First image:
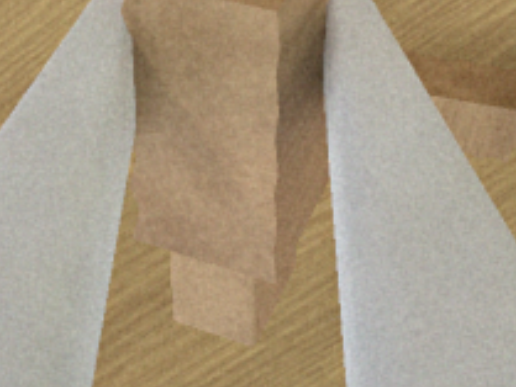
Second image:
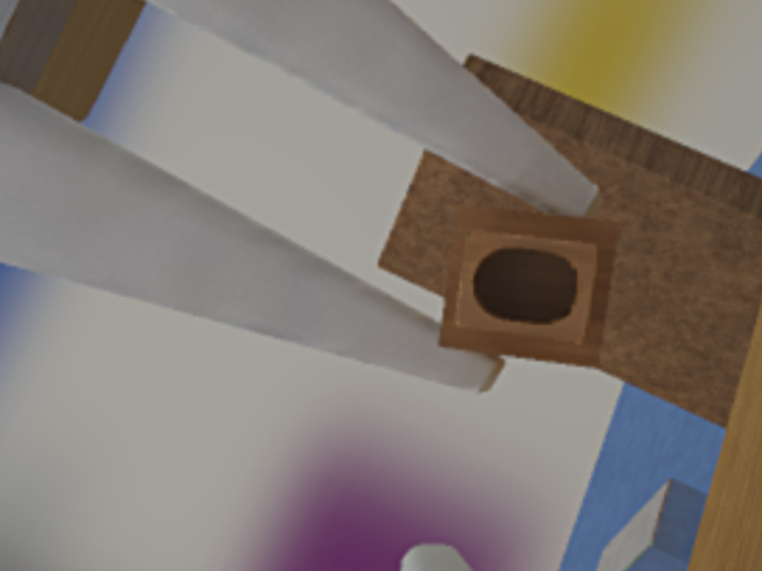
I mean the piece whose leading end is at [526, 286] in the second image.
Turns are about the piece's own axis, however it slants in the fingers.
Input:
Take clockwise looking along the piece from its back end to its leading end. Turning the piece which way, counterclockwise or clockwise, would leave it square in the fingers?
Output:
counterclockwise
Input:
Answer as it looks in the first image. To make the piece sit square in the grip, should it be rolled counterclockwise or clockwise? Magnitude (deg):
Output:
22 deg counterclockwise
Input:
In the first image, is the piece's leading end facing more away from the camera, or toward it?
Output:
away
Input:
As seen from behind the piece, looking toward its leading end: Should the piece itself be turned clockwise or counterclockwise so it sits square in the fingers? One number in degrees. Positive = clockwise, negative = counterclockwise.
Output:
-22
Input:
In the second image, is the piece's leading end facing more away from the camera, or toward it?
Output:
toward
